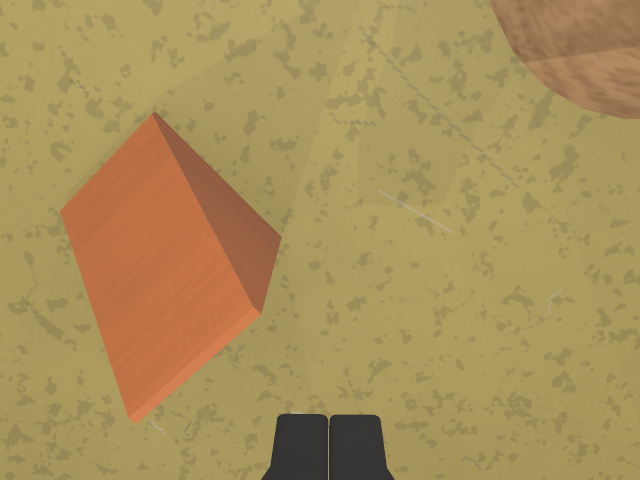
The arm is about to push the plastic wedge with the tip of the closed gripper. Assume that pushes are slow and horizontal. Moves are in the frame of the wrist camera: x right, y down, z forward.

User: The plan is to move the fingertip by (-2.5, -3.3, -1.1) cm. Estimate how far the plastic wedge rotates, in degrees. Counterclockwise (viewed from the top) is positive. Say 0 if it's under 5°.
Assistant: 34

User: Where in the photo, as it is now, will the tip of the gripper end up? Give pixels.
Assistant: (199, 293)

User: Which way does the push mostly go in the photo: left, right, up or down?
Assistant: up

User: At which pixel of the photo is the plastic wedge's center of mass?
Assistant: (176, 260)

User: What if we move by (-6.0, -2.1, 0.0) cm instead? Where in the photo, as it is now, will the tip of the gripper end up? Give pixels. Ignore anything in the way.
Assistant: (38, 349)
